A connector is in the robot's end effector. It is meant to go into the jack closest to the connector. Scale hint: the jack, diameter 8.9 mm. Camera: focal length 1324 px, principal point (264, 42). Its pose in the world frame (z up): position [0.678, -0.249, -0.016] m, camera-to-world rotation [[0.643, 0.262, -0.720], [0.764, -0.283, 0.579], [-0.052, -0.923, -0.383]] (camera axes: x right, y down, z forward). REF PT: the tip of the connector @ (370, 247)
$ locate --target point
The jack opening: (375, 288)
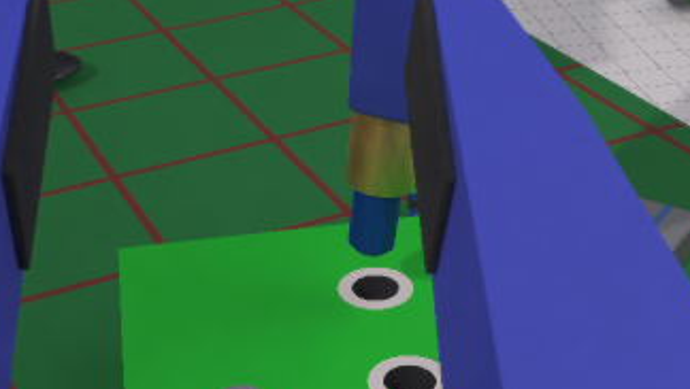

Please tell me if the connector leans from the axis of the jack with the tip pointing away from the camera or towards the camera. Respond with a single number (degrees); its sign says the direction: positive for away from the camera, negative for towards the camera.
0
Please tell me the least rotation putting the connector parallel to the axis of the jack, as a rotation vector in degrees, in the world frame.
[6, -6, 0]
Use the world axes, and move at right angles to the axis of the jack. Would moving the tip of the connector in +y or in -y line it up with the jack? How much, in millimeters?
4.7 mm +y
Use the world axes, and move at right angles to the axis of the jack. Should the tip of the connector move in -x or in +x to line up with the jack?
-x
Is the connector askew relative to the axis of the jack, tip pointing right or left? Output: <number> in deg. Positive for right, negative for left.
-8
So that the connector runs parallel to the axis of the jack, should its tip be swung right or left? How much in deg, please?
8° right
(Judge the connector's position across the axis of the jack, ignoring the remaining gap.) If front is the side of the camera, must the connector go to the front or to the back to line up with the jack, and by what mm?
To the back, 6.0 mm.
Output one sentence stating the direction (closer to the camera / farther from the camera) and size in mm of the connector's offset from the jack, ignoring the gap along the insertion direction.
The connector is 6.0 mm closer to the camera.
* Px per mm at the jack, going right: 5.3
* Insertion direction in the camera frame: [0.05, 0.92, 0.38]
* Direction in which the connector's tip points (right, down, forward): [-0.09, 0.92, 0.39]
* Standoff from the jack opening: 12.4 mm
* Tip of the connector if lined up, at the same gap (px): (374, 230)
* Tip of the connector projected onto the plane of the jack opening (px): (371, 306)
